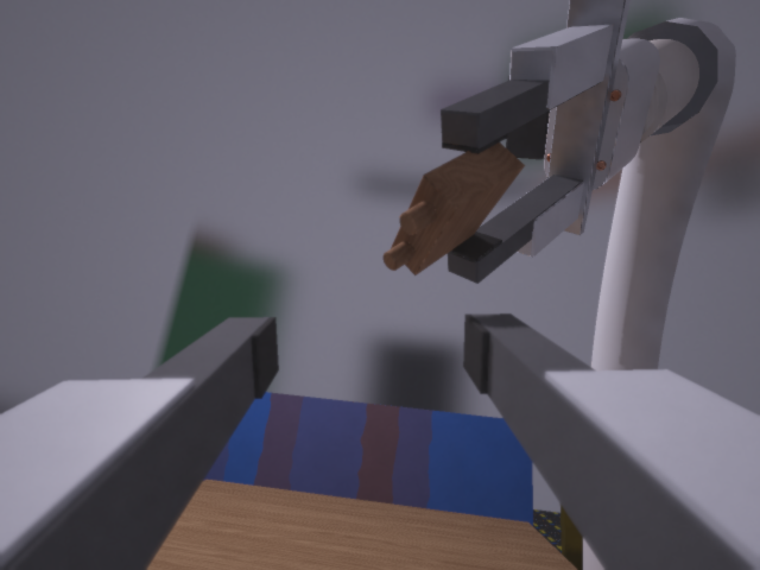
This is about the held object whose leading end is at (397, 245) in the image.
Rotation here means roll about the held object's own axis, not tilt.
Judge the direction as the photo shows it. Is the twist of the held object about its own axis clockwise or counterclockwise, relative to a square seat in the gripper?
clockwise
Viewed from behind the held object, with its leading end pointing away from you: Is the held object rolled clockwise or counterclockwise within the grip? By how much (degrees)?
counterclockwise, 32.0 degrees
